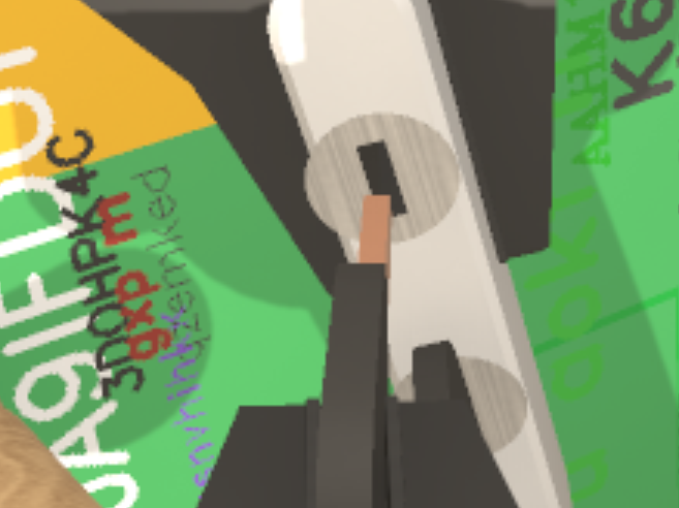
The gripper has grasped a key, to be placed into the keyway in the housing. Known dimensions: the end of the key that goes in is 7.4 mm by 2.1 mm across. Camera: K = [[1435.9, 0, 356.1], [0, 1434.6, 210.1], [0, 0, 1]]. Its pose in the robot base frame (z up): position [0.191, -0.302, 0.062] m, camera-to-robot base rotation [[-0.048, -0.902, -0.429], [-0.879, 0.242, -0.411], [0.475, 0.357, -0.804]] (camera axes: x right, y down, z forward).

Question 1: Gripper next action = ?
Swing the key's tail end 3 deg right, pivoting on its leading end. Roll it 15 deg counterclockwise, as seen from its tail end. Move the key 1 mm toward the camera. Then guide it straight in.

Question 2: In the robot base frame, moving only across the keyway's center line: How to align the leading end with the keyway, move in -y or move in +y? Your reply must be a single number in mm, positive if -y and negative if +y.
0

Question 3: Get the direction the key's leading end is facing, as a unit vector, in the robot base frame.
[0.12, -0.52, -0.84]

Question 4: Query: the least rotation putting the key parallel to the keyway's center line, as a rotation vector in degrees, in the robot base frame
[3, -1, 1]

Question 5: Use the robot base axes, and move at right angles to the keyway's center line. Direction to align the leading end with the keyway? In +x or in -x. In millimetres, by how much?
+x, 1 mm
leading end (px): (379, 213)
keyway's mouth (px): (382, 180)
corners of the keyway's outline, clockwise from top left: (355, 146), (384, 139), (408, 213), (380, 219)
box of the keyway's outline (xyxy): [355, 139, 408, 219]
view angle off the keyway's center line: 32 deg
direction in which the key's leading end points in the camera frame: [0.05, -0.53, 0.84]

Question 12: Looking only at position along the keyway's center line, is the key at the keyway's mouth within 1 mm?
no
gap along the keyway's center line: 3 mm
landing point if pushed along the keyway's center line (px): (378, 192)
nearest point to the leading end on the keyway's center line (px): (382, 201)
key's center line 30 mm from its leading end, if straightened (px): (383, 459)
